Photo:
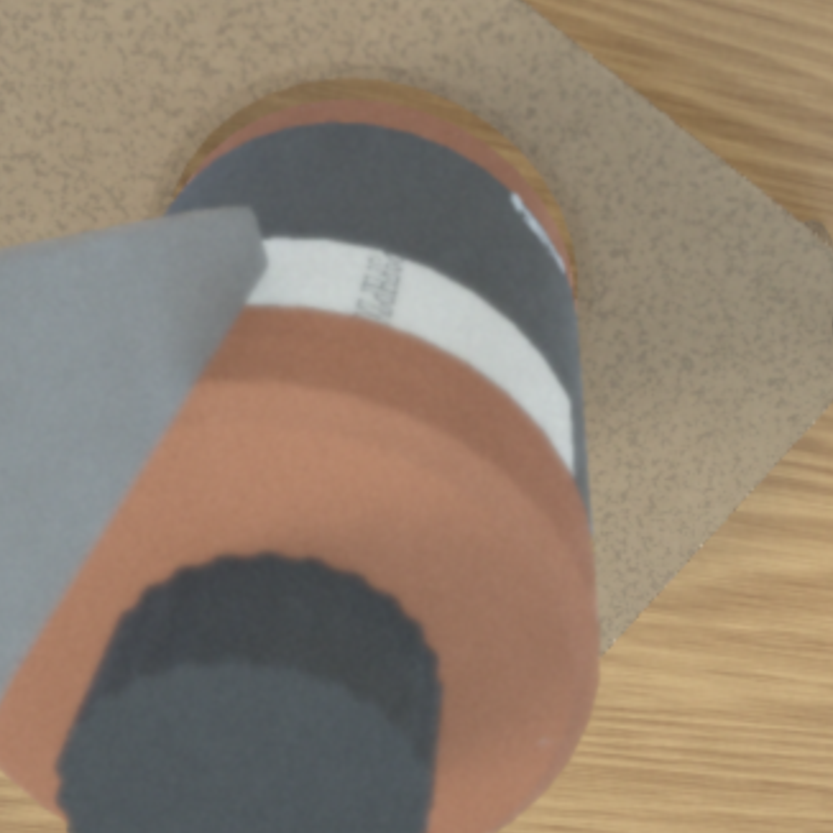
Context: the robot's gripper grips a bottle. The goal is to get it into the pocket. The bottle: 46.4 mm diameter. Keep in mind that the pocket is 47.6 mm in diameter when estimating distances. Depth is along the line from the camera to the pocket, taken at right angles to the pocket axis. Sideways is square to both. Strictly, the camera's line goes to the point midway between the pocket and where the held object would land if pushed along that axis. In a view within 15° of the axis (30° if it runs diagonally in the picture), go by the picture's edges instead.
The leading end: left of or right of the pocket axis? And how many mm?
Right, 0.3 mm
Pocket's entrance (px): (376, 287)
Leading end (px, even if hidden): (376, 297)
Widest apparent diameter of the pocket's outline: 424 px
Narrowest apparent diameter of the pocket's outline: 372 px
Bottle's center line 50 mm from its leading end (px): (319, 522)
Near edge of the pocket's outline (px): (425, 93)
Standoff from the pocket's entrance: 1.8 mm
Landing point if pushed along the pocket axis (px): (378, 291)
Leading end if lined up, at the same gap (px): (374, 293)
